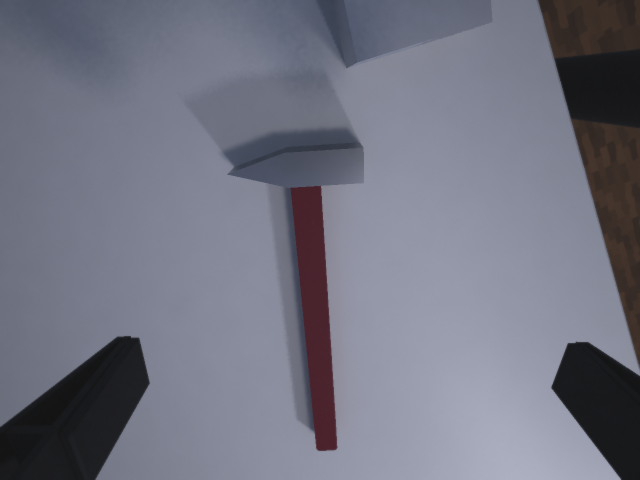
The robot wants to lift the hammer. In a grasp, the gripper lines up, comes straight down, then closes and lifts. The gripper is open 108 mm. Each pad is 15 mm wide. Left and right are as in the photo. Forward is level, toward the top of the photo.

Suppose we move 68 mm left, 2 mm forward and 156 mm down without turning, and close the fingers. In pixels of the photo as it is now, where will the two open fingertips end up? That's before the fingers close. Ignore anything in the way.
[148, 189] and [311, 192]

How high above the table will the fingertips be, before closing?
8 mm

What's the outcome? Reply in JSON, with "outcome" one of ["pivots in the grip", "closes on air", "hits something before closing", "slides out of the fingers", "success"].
{"outcome": "hits something before closing"}

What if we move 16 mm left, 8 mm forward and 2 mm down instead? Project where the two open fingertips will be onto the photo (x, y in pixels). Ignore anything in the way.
[80, 331] and [501, 336]

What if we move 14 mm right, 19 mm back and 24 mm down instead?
[229, 351] and [541, 355]
